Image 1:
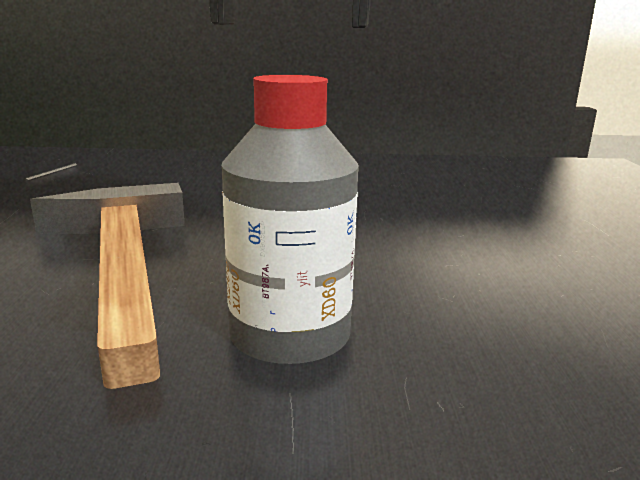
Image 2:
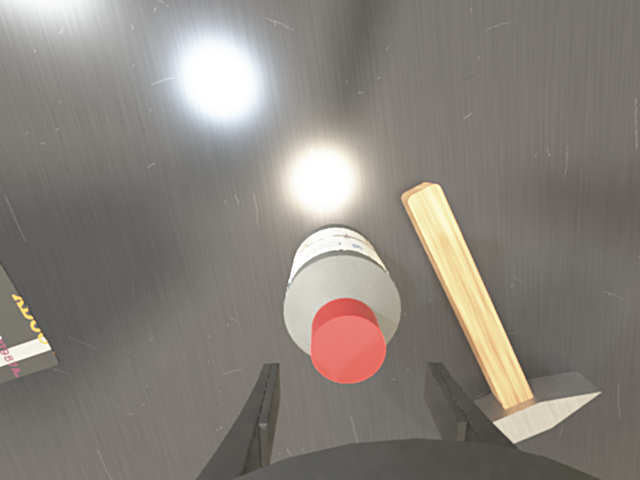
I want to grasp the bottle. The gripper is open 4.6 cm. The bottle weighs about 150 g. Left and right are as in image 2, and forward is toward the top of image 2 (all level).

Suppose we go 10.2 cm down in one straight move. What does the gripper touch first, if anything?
The bottle
